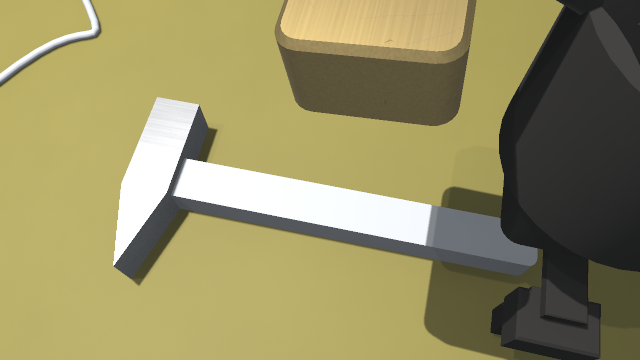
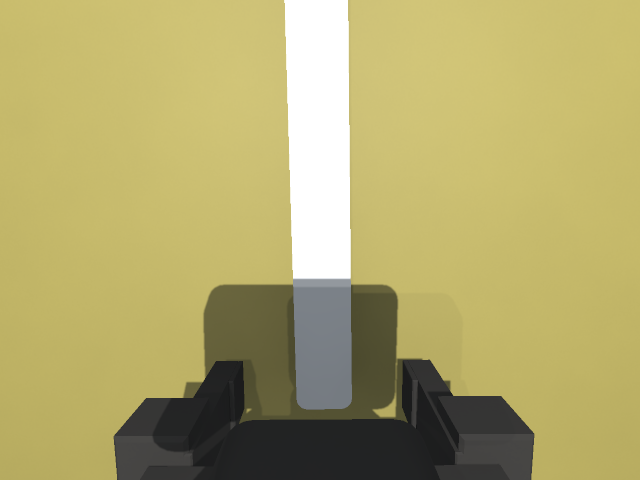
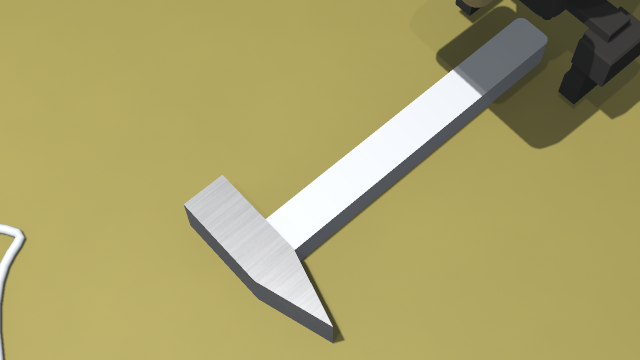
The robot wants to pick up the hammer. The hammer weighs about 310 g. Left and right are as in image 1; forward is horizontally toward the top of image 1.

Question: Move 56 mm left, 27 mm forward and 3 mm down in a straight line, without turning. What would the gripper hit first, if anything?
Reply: Nothing
